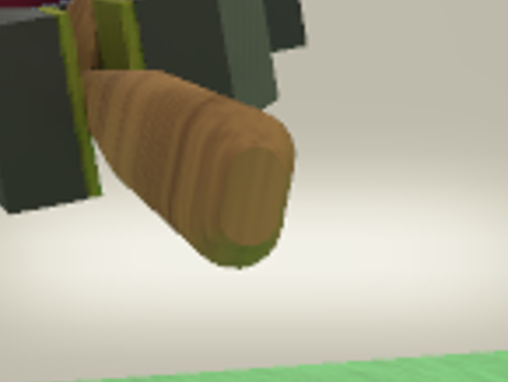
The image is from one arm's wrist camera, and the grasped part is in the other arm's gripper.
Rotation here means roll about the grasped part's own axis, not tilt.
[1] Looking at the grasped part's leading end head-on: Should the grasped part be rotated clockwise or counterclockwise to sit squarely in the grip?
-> Counterclockwise
